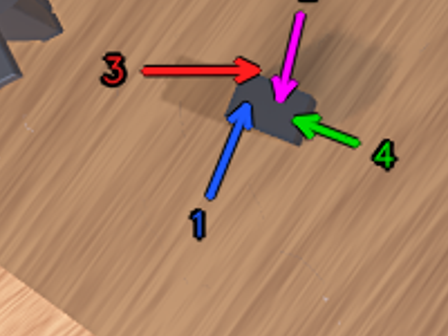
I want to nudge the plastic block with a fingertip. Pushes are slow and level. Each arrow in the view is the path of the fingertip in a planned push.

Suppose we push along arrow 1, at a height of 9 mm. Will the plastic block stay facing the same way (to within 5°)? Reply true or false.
false
